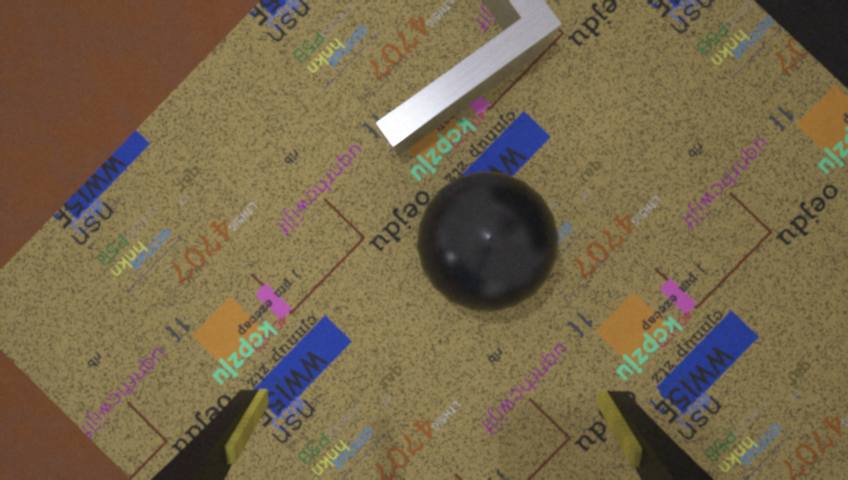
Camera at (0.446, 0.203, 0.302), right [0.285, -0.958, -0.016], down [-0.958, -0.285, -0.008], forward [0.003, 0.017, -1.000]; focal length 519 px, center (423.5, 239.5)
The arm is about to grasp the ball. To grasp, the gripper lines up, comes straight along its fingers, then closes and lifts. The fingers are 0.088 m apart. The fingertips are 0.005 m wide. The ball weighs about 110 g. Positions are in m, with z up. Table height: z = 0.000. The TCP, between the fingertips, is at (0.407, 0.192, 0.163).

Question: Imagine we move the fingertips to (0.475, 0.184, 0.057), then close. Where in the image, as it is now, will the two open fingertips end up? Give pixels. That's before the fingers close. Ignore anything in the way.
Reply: (395, 197) and (582, 196)

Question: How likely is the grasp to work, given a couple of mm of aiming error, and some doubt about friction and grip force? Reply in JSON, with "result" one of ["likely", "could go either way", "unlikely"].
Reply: {"result": "unlikely"}

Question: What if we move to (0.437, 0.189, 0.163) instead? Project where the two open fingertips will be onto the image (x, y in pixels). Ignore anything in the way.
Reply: (309, 288) and (638, 289)

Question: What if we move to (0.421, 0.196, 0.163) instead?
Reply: (268, 340) and (597, 341)

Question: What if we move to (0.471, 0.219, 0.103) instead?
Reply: (297, 169) and (525, 168)

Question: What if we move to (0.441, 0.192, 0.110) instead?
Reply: (340, 264) and (577, 265)

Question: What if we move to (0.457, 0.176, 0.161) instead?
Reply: (376, 233) and (701, 233)

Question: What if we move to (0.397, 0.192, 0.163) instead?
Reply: (256, 428) and (584, 430)

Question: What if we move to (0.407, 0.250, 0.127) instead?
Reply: (139, 315) and (397, 315)

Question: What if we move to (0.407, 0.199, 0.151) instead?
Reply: (257, 376) and (559, 377)
